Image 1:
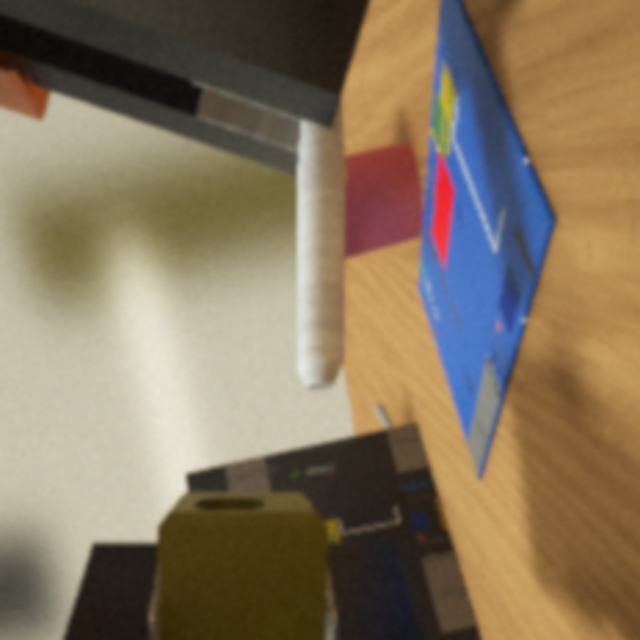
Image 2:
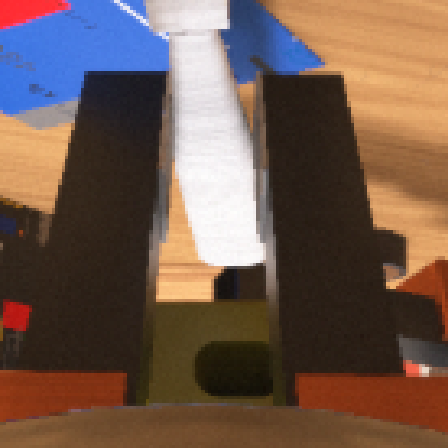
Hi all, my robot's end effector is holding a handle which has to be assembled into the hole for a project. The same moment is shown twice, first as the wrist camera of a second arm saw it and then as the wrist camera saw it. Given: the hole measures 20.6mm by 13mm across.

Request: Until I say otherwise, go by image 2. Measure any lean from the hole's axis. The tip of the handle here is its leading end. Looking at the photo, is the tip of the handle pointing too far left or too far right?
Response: It's pointing too far right.
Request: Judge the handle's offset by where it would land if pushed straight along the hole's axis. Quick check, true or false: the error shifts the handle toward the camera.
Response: False
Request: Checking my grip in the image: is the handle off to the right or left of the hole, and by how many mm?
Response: Left, 2.5 mm
